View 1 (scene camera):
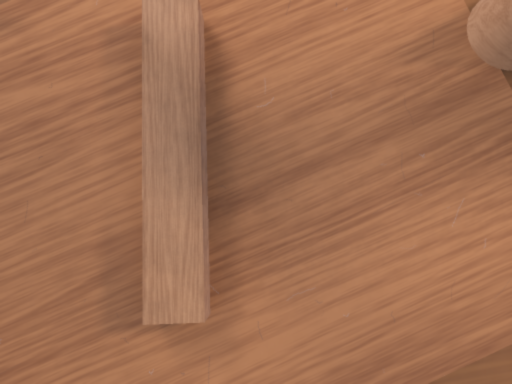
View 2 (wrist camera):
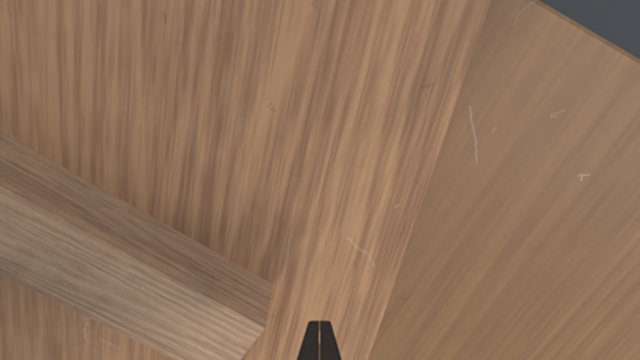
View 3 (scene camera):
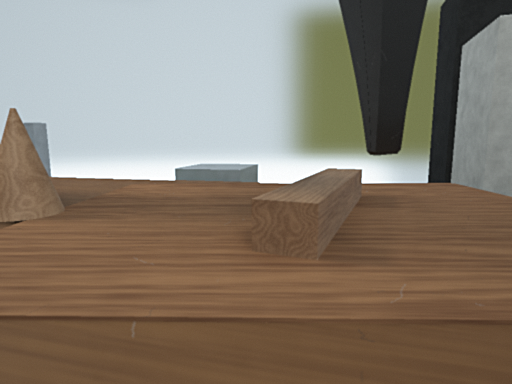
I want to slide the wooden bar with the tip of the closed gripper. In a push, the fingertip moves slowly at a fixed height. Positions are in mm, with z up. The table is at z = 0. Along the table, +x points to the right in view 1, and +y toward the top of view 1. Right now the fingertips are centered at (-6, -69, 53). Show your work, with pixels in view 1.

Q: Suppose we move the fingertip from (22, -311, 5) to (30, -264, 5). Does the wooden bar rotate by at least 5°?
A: Center of mass: (176, 156)
Path: (138, 374) to (153, 296)
The line of the push goes through the center of mass.
That leaves almost no lever to turn it.
Answer: No
